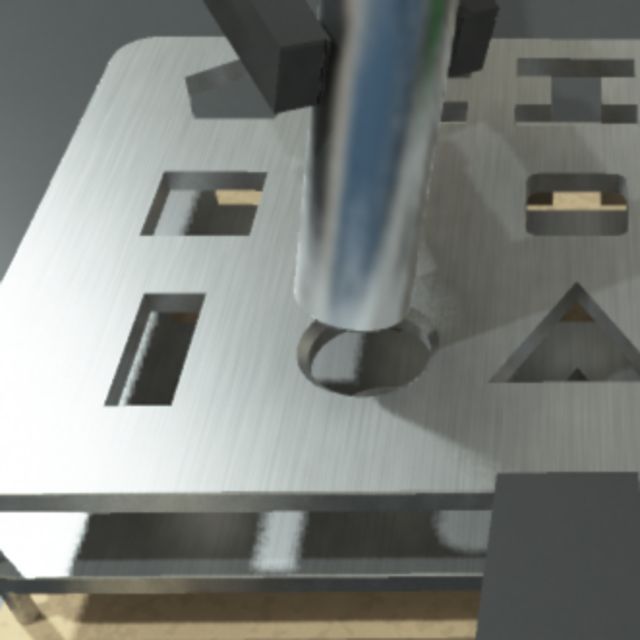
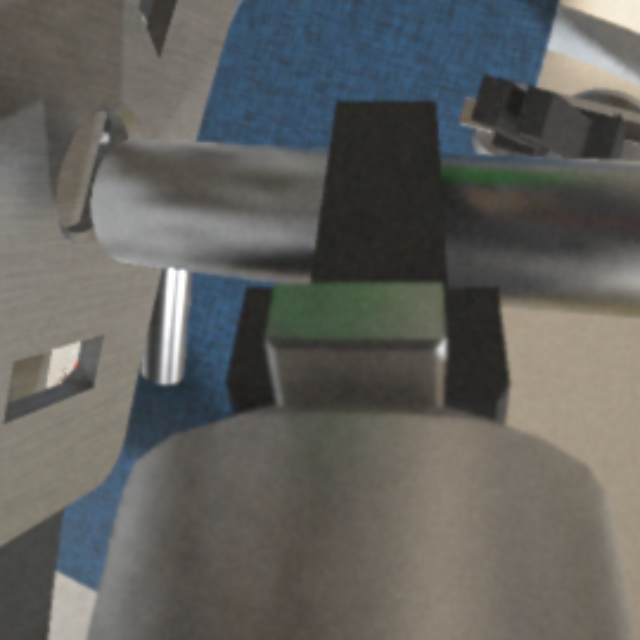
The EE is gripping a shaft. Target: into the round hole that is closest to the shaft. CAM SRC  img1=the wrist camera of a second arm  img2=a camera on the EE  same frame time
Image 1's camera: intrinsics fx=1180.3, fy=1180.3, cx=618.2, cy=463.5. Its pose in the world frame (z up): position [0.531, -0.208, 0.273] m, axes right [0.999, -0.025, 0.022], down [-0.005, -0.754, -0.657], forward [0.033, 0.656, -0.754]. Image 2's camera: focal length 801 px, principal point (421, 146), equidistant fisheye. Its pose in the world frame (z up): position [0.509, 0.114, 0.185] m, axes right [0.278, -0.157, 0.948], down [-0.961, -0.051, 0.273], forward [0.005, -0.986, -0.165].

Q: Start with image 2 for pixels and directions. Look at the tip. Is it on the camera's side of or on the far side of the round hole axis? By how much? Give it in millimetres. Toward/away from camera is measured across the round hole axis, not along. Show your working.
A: Image 2: tip at (123, 200), round hole at (101, 175)
Image 1: tip at (352, 305), round hole at (368, 346)
Let g be the gap along the axis, d the offset away from image 2's camera, and s the offset downward in image 2
s ≈ 3.1 mm
In image 2 it looks 5.7 mm out along the axis: 0.86 g + 0.51 d - 0.01 s = 5.7
In image 1 it looks 8.9 mm out along the axis: 0.74 g - 0.62 d + 0.27 s = 8.9
Solving: g = 8.4 mm, d = -3.0 mm
Answer: 3.0 mm to the camera's side
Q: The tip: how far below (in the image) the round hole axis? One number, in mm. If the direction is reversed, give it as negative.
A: +3.1
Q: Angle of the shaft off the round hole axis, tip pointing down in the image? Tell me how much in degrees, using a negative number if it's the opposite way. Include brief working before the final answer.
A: Tip at (123, 200)
50 mm back along its center line: (363, 221)
If it were straight, that would be at (366, 284)
The difference has a component of 57.4 px up in the image
At about 5.91 px/mm, that's 57.4 / 5.91 = 9.7 mm
Its tail end leans asin(9.7 / 50) = 11° that way, so its tip points down in the image
Answer: +11
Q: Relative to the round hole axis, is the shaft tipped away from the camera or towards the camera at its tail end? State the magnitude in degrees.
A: 11° towards
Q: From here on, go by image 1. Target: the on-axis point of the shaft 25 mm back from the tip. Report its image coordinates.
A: (365, 197)
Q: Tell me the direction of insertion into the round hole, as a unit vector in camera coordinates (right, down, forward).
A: [-0.02, 0.66, 0.75]
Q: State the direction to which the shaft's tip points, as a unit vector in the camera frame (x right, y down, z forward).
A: [-0.24, 0.75, 0.61]
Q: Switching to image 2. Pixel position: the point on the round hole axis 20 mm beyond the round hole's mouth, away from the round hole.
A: (185, 205)
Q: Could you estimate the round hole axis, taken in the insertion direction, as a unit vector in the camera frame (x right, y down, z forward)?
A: [-0.95, -0.27, 0.16]
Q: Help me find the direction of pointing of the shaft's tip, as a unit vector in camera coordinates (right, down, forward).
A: [-0.95, -0.04, 0.31]
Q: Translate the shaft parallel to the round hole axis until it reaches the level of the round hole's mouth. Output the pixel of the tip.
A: (88, 187)
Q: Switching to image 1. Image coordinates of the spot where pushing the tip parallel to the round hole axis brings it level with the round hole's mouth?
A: (358, 335)
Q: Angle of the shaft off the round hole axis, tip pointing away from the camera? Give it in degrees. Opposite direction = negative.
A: -6
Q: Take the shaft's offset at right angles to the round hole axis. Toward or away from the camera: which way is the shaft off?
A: Away from the camera
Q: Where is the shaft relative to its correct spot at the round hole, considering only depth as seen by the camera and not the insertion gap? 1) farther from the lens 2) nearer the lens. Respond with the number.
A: 1
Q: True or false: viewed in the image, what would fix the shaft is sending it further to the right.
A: True
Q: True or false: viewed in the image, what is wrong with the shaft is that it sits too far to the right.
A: False
